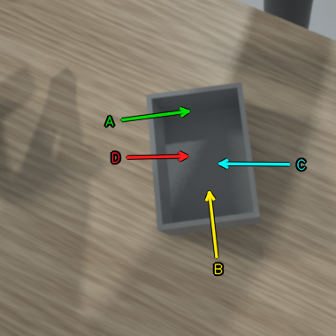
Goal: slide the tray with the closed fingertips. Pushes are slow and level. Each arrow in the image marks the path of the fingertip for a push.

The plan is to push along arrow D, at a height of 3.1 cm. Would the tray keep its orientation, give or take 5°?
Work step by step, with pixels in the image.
The push goes from (127, 157) to (186, 156).
In the image, it goes mostly right.
The center of mass is at (205, 162). Projected to the push's height, it's at (202, 155).
The push's line passes through the center of mass.
Pushing right, through the center of mass, slides it with almost no turn.
Answer: Yes
